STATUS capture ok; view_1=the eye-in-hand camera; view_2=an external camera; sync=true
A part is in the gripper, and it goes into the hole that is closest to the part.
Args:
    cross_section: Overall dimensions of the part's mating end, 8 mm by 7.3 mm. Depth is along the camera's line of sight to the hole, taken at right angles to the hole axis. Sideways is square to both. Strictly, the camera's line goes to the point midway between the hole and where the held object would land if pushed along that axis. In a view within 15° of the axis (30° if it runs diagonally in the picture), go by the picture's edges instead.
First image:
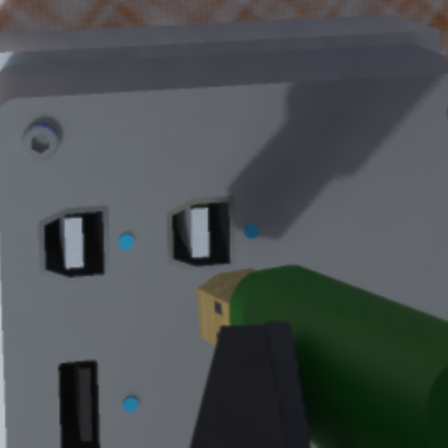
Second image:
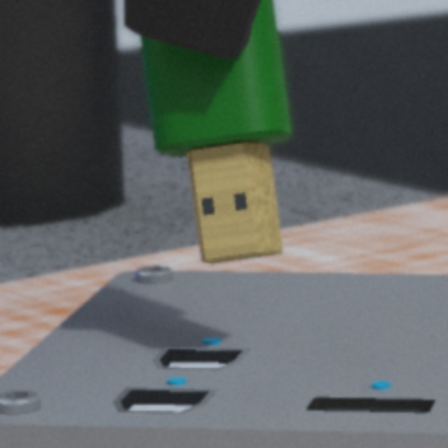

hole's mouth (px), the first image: (201, 234)
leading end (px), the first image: (225, 306)
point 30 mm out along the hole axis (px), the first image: (263, 339)
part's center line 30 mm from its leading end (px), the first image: (373, 382)
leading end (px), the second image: (239, 258)
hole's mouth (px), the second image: (198, 358)
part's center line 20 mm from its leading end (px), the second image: (214, 72)
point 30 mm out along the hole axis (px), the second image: (186, 81)
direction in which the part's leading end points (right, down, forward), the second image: [0.13, 0.99, 0.00]
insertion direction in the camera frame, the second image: [0.01, 0.97, 0.25]
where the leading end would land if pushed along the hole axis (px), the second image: (243, 358)
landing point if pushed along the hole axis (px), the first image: (205, 271)

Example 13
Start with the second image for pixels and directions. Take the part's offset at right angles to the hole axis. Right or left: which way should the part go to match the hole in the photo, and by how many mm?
Left, 4.8 mm

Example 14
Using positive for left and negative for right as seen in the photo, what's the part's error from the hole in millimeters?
-4.8 mm

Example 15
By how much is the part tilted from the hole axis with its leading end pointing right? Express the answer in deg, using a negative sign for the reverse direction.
5

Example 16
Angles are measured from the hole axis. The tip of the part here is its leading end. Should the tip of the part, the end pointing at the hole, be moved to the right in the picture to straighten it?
No

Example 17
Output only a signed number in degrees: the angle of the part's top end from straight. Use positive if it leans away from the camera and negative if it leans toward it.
16

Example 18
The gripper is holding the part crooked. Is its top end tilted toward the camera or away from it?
away

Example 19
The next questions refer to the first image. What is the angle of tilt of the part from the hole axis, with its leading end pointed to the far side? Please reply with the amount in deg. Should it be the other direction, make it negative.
1
